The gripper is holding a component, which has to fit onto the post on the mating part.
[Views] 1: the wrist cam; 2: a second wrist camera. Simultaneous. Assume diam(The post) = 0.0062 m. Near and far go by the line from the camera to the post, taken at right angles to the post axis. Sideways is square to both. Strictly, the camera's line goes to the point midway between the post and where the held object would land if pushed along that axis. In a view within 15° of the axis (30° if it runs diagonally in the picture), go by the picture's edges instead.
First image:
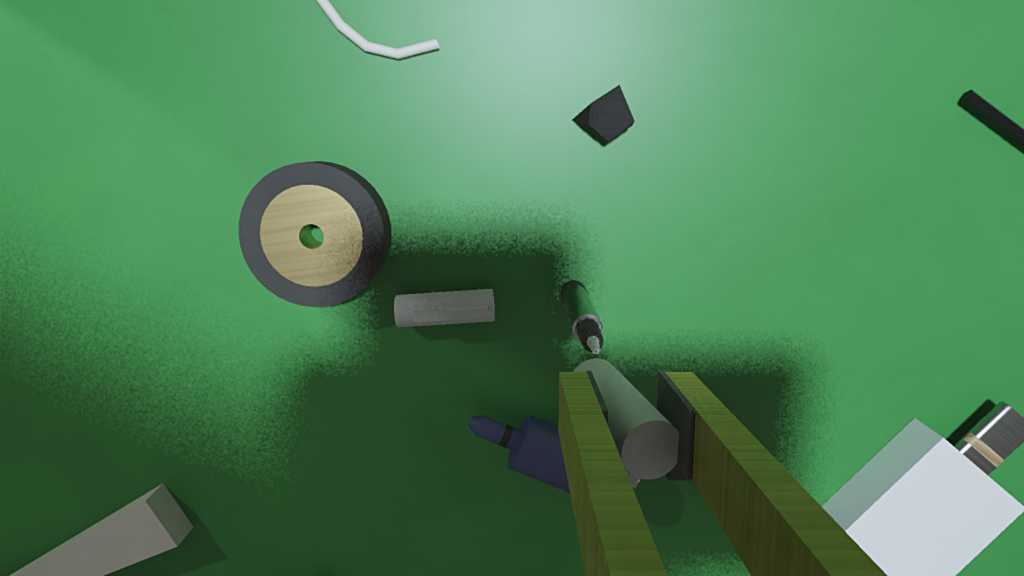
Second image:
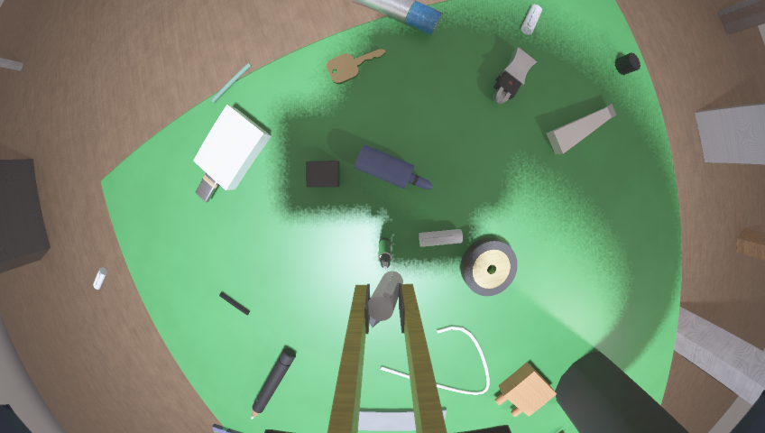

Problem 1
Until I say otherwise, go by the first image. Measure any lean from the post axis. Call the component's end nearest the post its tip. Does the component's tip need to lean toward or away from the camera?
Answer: It needs to lean away from the camera.
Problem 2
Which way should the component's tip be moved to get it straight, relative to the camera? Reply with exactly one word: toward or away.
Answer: away
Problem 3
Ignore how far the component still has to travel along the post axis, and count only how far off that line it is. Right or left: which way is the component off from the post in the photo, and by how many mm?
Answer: Left, 2.9 mm
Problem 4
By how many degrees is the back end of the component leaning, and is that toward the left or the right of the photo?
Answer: 10°, toward the right.
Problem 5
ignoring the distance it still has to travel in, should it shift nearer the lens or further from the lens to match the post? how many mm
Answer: further from the lens, 1.2 mm
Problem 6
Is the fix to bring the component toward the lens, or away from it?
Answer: Away from the lens, 1.2 mm.
